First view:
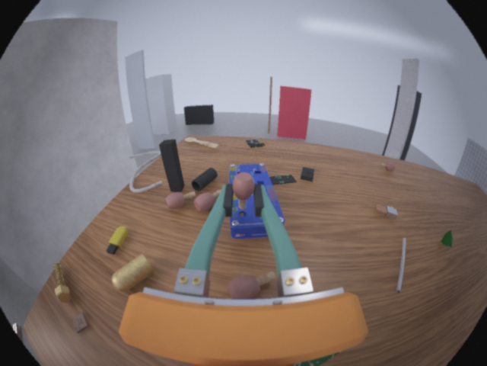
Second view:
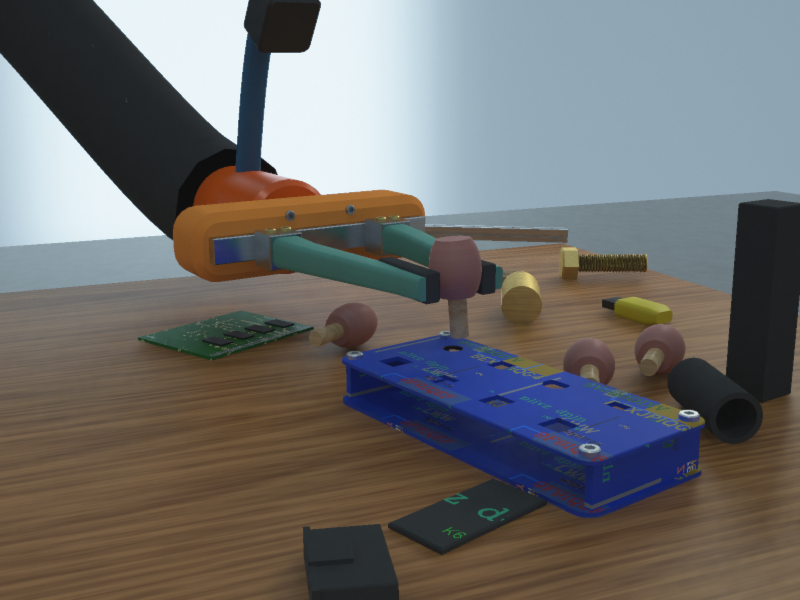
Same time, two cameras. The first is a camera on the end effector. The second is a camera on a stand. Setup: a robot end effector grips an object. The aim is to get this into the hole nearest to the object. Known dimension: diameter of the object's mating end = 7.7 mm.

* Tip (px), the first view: (242, 206)
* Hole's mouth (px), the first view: (242, 213)
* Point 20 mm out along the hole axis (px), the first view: (242, 200)
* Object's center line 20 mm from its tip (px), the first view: (243, 193)
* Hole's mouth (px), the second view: (452, 348)
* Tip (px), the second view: (459, 336)
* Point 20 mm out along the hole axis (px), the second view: (453, 301)
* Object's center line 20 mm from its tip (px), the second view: (456, 289)
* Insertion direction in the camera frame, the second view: [0.01, 0.97, 0.24]
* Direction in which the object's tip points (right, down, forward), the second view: [0.08, 0.98, 0.20]
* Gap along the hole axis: 6.2 mm
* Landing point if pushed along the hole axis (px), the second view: (459, 351)
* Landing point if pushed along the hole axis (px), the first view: (242, 211)
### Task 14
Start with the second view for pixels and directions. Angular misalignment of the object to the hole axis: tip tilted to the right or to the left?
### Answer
Right
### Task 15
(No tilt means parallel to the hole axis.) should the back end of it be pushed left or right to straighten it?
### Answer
right
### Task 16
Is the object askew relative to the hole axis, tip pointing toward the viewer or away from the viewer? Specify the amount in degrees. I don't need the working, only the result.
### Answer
2° toward
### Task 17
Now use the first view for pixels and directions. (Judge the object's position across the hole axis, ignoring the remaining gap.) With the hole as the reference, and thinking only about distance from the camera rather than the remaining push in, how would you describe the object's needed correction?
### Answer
Closer to the camera
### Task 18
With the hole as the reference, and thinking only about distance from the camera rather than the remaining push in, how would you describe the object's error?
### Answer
Further from the camera than the target
